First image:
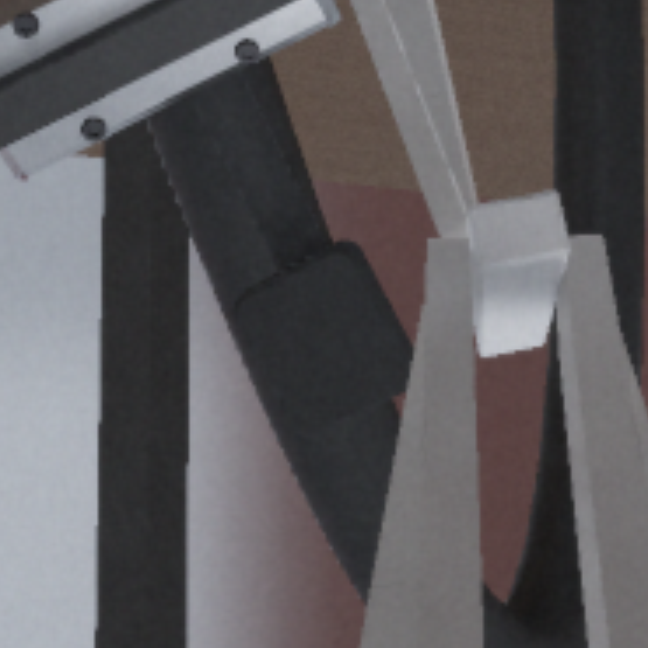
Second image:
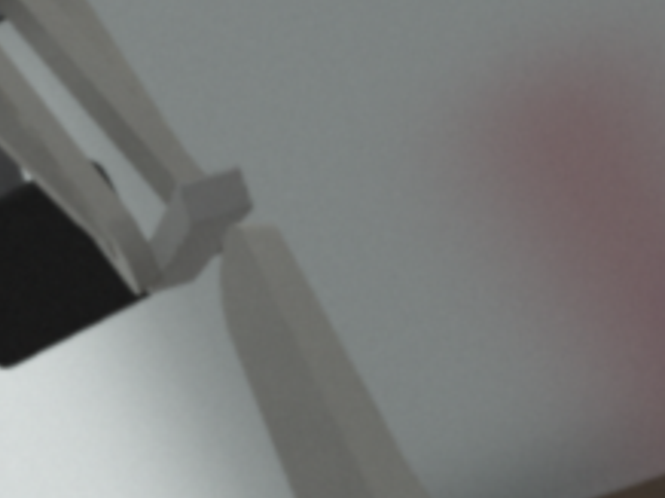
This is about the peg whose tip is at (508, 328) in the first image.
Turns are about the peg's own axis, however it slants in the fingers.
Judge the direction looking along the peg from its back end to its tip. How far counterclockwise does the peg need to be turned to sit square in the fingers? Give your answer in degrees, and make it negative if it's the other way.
-10
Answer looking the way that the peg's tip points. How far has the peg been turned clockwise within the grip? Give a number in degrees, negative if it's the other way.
-10
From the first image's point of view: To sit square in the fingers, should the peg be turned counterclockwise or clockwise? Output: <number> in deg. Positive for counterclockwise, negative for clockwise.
-10
